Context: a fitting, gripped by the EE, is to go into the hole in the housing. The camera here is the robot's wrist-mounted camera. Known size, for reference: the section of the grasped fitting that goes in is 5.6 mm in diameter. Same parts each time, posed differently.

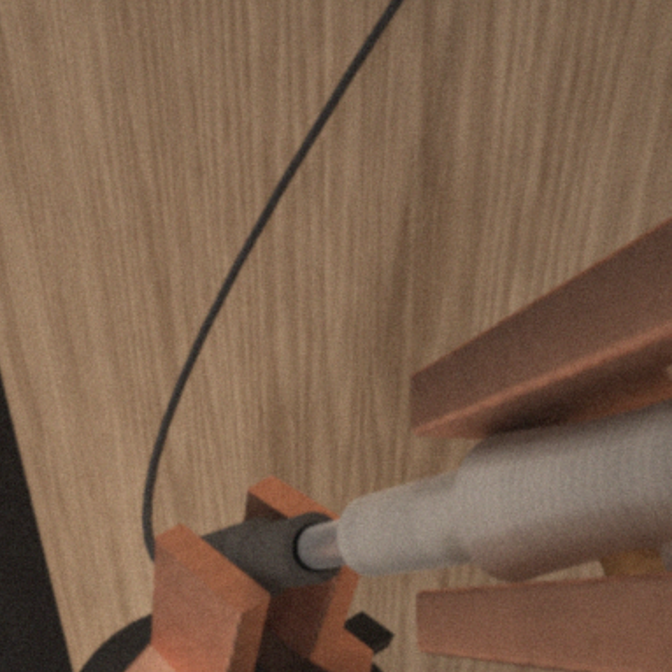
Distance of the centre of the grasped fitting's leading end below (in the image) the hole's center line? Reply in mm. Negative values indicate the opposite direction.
0.0
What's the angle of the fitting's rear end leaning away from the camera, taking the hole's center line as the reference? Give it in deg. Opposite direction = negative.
0
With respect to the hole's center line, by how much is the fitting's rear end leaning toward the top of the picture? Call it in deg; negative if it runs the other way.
0

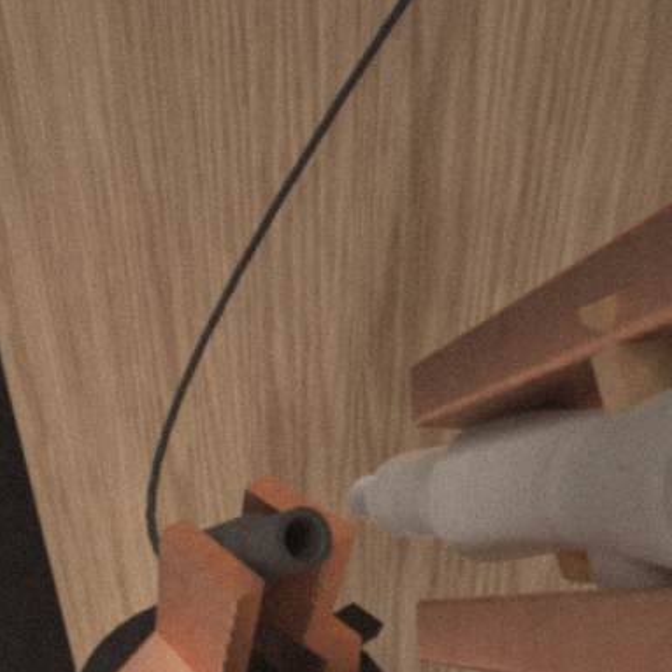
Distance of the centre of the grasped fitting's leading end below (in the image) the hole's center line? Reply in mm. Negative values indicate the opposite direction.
-3.1
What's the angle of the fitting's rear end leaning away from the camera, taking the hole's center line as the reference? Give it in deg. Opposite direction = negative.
-21
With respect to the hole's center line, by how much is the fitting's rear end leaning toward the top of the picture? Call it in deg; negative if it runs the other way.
-7

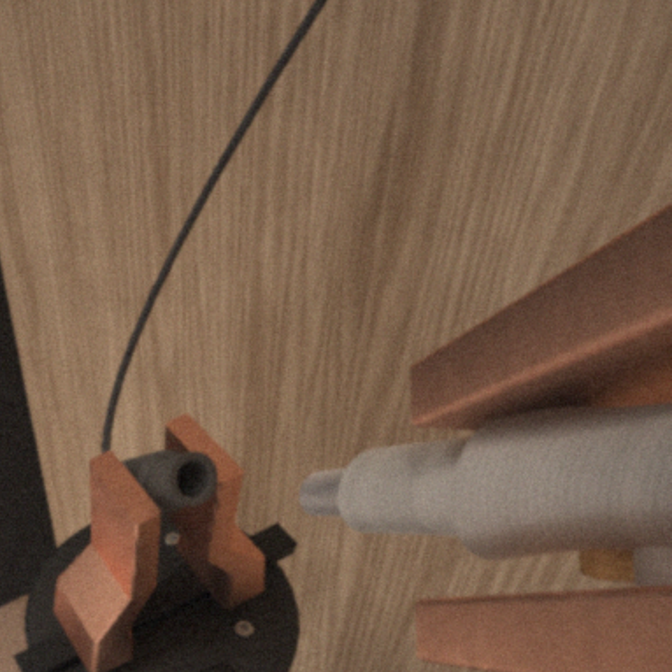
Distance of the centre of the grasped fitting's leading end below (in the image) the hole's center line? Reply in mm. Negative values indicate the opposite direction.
+3.6
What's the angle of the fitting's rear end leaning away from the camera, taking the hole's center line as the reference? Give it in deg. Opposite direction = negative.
0
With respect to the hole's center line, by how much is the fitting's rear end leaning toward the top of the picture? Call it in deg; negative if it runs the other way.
0
